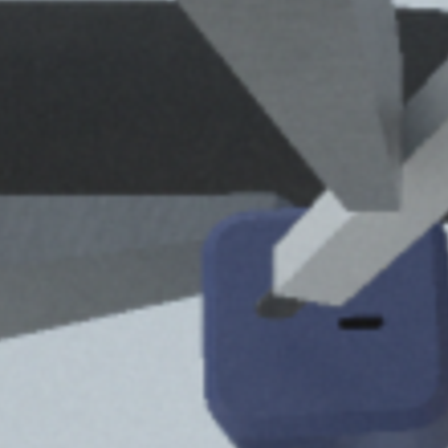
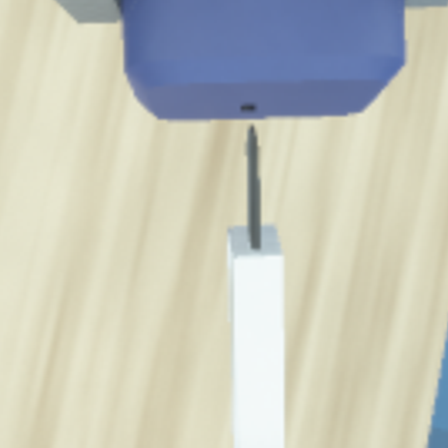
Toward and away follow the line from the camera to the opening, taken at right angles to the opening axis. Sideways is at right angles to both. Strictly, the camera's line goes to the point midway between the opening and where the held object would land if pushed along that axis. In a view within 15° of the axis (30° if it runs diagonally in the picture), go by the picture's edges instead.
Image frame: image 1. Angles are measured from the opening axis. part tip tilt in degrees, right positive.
-27

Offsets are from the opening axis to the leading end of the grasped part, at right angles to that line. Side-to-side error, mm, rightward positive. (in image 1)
-9 mm

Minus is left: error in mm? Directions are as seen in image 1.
-9 mm

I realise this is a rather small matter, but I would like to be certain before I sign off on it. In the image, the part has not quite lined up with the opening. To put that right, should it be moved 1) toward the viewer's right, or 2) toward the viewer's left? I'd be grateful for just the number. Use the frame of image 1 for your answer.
1
